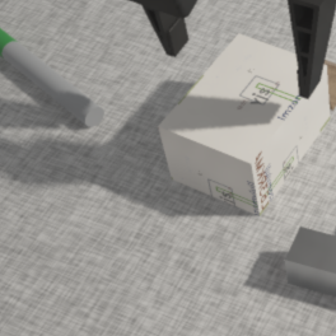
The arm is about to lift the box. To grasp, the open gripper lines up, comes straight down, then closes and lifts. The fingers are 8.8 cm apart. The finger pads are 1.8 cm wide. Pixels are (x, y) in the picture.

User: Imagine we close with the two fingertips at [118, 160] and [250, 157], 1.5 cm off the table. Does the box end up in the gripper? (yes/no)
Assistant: no
